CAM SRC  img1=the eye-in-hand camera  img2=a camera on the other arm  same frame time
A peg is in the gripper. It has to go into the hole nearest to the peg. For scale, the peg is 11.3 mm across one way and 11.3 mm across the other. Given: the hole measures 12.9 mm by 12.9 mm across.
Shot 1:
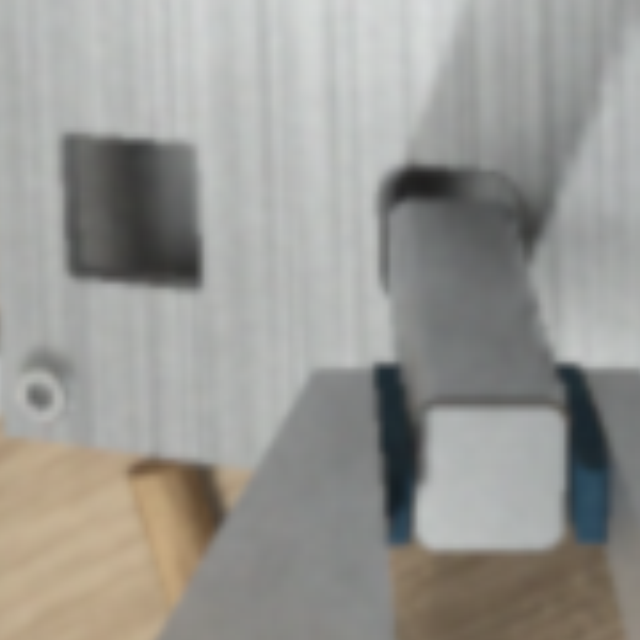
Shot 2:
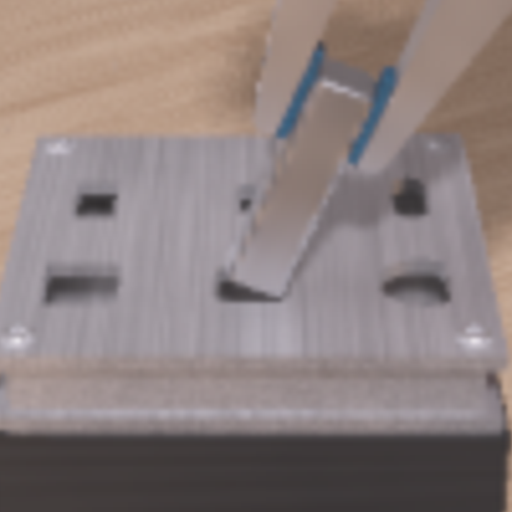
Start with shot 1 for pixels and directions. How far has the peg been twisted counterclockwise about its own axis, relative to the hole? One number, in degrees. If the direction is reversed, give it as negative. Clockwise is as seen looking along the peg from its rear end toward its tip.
-2.2

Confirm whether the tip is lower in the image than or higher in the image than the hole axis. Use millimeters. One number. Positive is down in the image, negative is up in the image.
1

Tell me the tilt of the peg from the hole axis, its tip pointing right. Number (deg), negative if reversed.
-21.8

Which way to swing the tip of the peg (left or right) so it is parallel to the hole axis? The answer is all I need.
Right

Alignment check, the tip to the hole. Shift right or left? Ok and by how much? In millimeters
1 mm left
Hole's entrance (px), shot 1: x=451, y=242
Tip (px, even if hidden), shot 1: x=451, y=259
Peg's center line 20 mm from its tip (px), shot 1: x=467, y=345
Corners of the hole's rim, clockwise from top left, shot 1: x=382, y=167, x=518, y=179, x=521, y=318, x=386, y=304
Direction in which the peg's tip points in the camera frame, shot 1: [-0.02, -0.11, 0.99]
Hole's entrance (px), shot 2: x=251, y=282
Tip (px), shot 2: x=254, y=275
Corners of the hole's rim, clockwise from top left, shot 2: x=217, y=264, x=284, y=264, x=285, y=301, x=216, y=301
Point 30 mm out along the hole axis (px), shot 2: x=249, y=141
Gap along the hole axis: 2 mm
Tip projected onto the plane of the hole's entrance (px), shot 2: x=254, y=284
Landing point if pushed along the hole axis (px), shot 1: x=459, y=251
